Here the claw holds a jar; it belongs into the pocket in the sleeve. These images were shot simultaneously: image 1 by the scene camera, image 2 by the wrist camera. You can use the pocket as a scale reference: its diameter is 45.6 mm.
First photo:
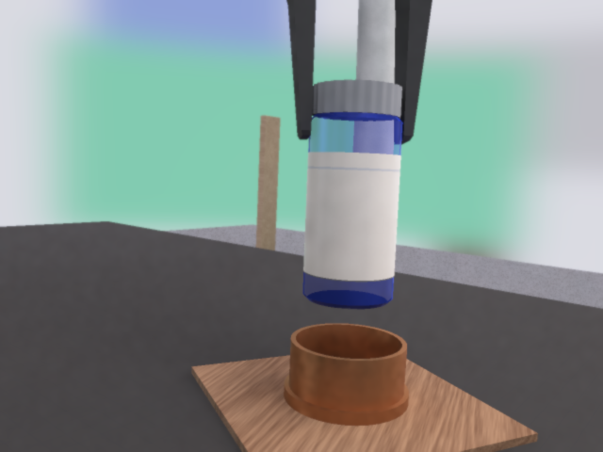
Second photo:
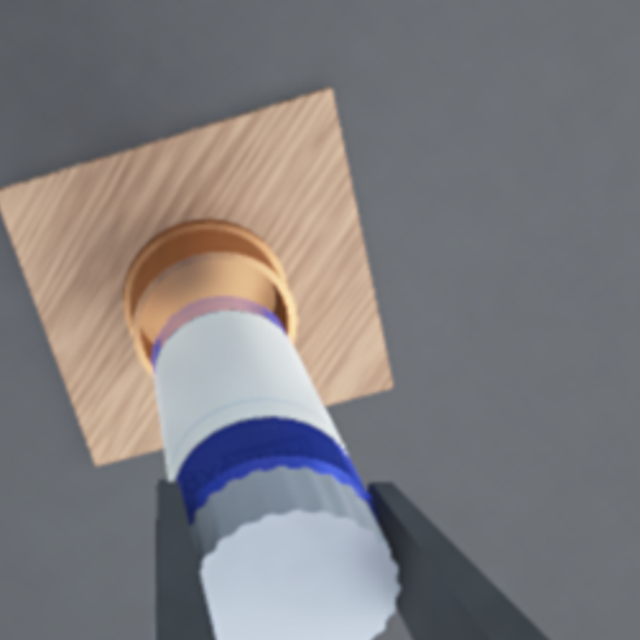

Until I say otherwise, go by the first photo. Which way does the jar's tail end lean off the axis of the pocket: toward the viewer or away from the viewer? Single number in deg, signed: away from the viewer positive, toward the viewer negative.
0
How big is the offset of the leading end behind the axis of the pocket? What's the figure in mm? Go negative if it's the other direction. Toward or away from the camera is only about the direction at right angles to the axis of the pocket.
0.4
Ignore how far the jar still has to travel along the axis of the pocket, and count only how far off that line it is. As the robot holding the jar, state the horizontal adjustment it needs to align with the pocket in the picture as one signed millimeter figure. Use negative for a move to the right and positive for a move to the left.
-1.5 mm
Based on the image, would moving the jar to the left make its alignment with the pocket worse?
Yes
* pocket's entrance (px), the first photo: (348, 340)
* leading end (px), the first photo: (347, 298)
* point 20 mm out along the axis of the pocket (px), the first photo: (351, 294)
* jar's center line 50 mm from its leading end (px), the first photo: (352, 181)
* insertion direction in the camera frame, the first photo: [-0.04, 0.99, 0.10]
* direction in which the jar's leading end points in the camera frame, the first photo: [-0.04, 0.99, 0.10]
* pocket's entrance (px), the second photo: (214, 328)
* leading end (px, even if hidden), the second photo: (219, 354)
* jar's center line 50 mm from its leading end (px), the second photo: (253, 461)
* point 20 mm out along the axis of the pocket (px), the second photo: (225, 360)
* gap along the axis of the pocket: 17.9 mm
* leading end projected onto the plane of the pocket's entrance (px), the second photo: (210, 326)
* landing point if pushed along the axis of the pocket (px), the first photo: (345, 339)
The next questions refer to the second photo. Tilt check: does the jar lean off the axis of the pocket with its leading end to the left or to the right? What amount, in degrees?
0°
